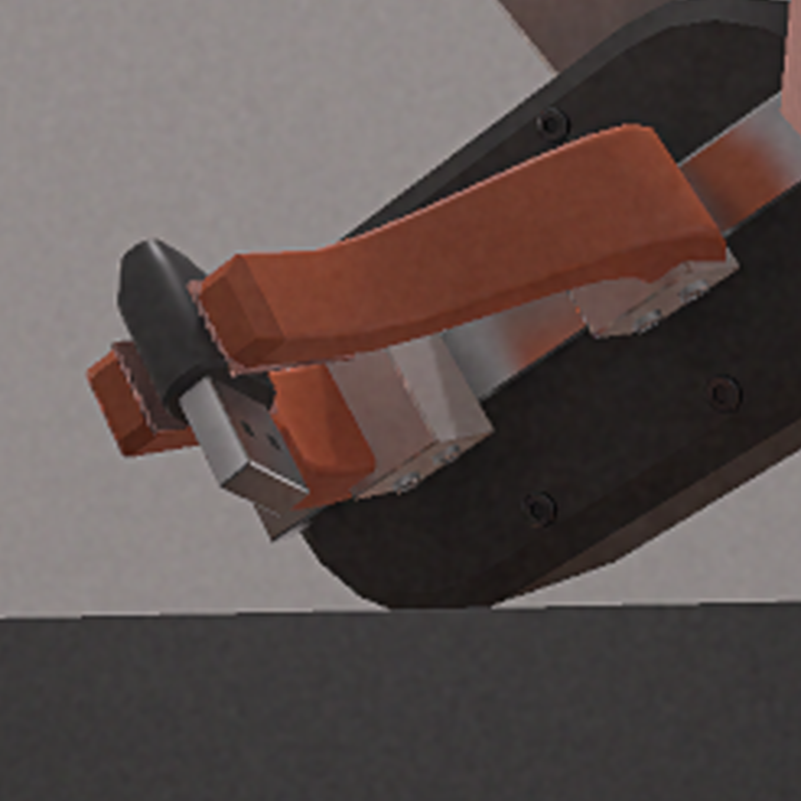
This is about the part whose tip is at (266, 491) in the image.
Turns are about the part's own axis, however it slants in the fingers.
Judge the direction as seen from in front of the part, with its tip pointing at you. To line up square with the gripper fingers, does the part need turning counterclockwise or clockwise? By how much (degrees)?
10.5 degrees counterclockwise
